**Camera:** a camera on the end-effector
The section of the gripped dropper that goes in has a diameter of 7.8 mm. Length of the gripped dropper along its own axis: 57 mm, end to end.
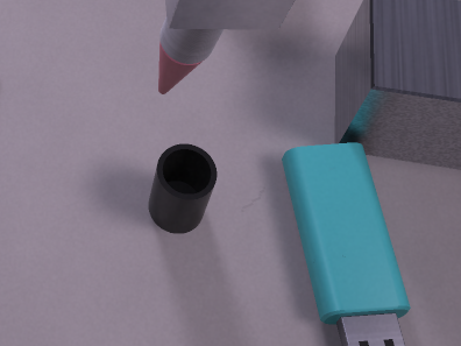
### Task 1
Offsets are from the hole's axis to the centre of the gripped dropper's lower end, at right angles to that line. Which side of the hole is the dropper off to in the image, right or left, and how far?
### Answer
Left, 8.1 mm

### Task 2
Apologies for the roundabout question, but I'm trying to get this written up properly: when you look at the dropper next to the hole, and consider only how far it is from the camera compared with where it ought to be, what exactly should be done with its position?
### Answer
Move it farther from the camera

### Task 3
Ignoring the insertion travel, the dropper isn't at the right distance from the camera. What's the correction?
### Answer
Move it farther from the camera.

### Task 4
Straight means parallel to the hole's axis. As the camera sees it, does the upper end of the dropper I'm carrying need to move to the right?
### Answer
No

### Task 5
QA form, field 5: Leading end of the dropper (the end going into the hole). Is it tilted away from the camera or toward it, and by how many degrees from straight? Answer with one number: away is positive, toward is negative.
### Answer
3°

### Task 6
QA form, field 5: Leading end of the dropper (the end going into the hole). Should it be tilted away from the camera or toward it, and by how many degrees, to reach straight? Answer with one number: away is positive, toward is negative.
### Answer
-3°

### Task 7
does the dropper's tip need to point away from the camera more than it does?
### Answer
no
